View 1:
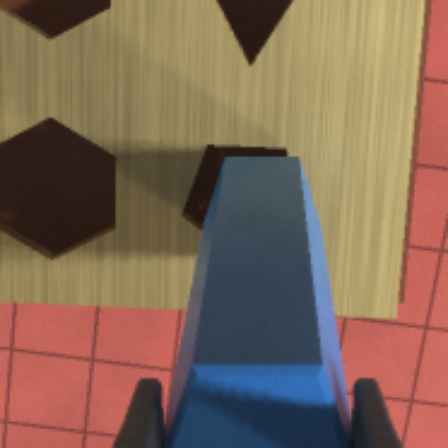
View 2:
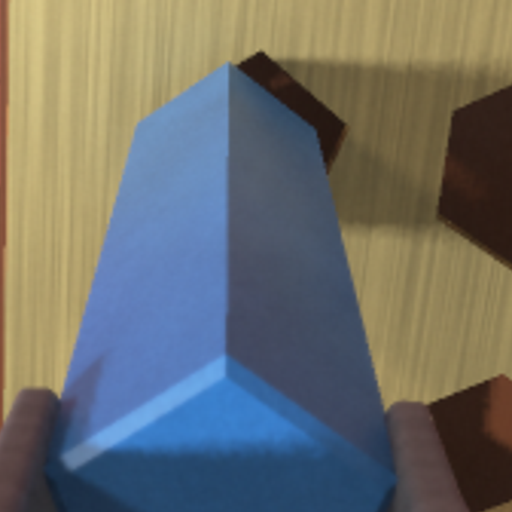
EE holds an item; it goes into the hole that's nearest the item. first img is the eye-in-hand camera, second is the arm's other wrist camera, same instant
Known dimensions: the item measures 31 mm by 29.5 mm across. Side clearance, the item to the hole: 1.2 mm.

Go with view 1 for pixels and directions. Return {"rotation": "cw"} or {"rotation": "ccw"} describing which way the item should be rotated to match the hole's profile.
{"rotation": "cw"}
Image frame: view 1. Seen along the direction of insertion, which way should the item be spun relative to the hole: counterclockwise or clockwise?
It should be spun clockwise.
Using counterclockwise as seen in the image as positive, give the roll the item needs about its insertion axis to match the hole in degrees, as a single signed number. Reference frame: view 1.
-3
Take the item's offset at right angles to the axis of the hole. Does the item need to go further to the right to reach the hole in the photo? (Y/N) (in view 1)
N
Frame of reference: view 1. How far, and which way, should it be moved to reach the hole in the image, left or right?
4.8 mm left
